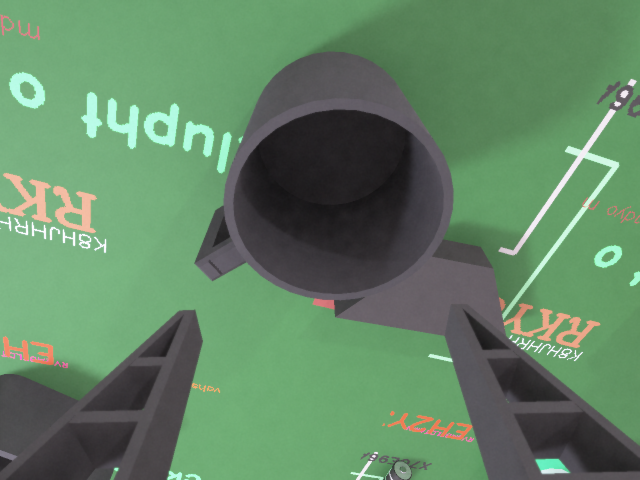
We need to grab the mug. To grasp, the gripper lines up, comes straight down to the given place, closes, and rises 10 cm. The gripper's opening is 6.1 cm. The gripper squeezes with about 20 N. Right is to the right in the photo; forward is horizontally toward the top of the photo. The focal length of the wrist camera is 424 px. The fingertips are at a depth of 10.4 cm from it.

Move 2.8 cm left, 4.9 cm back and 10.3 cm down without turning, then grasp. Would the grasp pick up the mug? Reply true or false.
false

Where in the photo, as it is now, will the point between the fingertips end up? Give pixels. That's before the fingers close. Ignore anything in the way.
(264, 247)

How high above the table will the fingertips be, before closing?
3.8 cm
